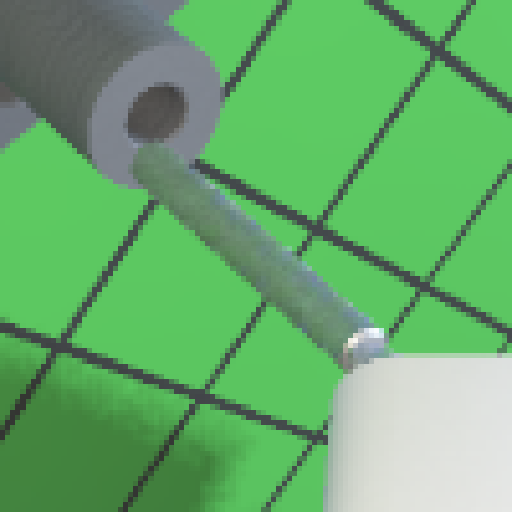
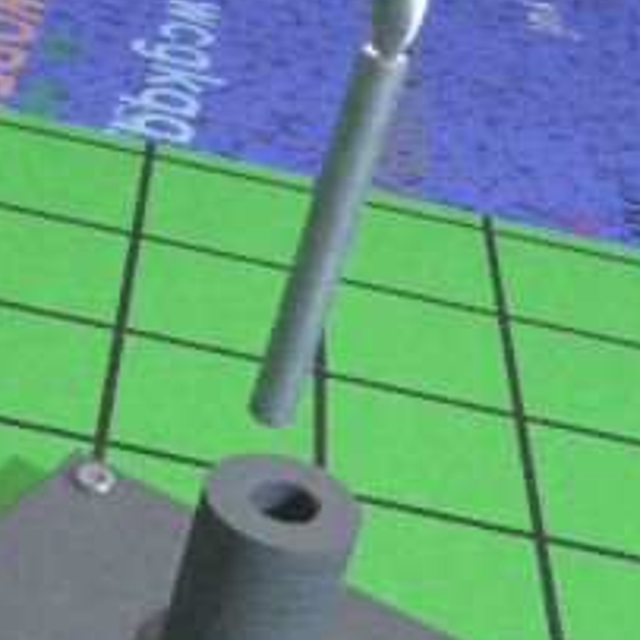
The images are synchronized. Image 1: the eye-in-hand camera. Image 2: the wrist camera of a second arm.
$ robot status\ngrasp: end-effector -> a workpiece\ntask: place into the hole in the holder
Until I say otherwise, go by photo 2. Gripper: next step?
Swing the workpiece's rear end 7° nearer to the camera, pivoting on its leading end. Shift the workpiece 2.8 mm to the right and 2.6 mm nearer to the camera. Then slide it straight in.
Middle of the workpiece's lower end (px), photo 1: (150, 162)
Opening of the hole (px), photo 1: (157, 117)
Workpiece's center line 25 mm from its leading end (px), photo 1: (337, 327)
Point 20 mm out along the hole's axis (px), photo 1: (313, 255)
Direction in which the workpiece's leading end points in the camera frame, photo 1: [-0.59, -0.58, 0.55]
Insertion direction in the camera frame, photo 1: [-0.64, -0.62, 0.45]
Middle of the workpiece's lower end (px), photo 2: (269, 418)
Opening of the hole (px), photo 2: (283, 499)
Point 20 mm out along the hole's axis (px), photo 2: (355, 269)
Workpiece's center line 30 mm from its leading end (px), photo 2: (391, 31)
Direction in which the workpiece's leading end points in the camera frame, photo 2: [-0.23, 0.86, 0.46]
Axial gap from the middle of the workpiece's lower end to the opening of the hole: 4.9 mm
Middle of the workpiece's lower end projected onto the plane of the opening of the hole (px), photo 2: (253, 470)
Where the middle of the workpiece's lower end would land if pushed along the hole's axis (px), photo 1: (114, 129)
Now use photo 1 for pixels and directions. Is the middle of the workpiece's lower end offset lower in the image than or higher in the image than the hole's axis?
Lower
